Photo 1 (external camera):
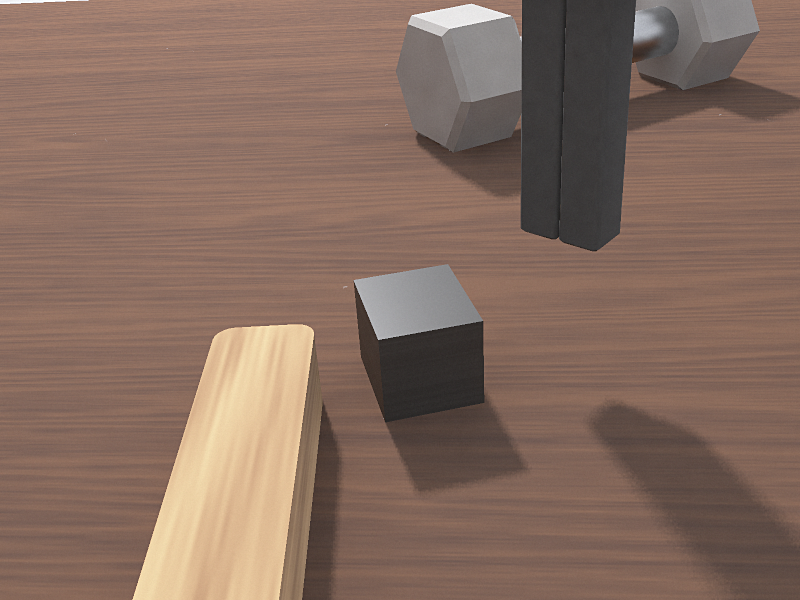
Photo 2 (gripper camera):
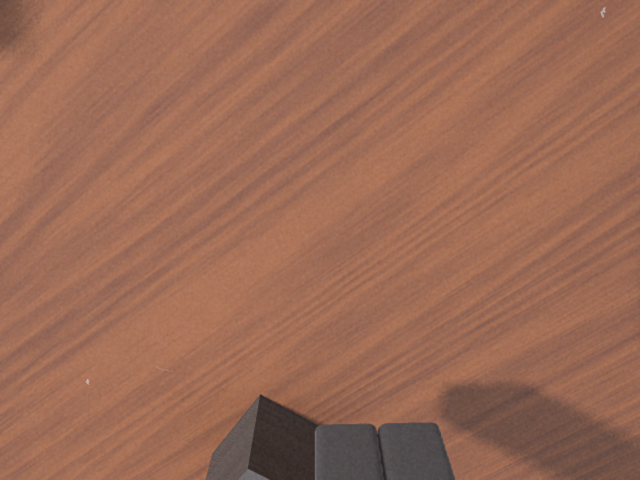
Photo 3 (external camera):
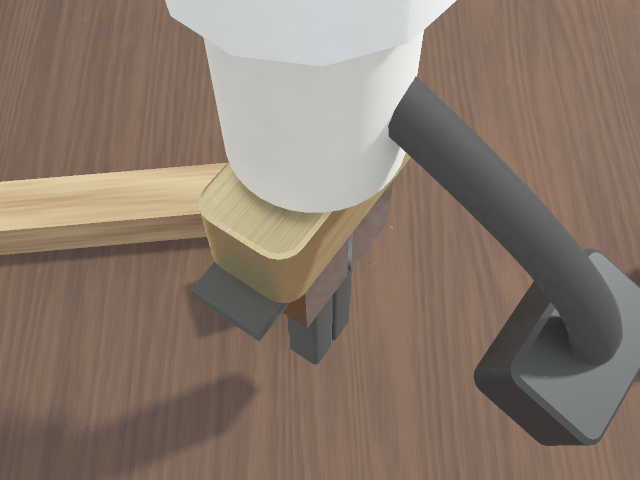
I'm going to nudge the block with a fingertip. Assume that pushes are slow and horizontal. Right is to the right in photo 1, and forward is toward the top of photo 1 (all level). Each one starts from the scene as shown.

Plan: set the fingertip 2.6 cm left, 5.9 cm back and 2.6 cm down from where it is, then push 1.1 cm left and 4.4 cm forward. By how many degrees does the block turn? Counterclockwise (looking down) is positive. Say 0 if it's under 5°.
22

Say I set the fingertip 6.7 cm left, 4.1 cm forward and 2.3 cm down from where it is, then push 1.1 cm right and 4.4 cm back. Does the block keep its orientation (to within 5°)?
No.

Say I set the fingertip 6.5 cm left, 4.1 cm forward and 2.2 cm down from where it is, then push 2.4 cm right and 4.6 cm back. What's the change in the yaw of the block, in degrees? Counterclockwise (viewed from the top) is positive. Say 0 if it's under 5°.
-25

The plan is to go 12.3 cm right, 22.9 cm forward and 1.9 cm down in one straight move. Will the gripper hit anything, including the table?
Yes
